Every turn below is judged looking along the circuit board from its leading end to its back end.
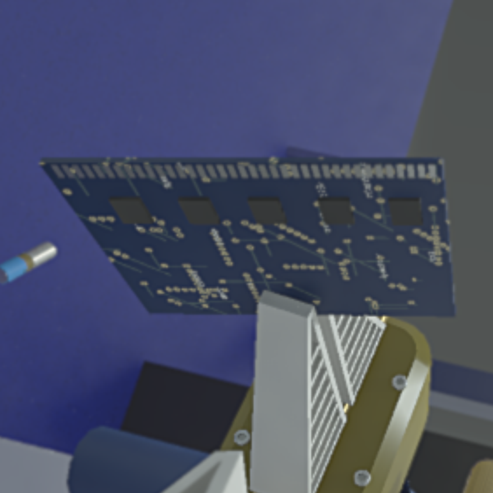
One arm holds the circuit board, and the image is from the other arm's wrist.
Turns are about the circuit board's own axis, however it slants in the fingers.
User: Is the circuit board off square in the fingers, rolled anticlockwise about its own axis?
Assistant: yes
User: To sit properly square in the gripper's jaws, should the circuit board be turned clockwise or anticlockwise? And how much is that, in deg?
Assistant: 16° clockwise
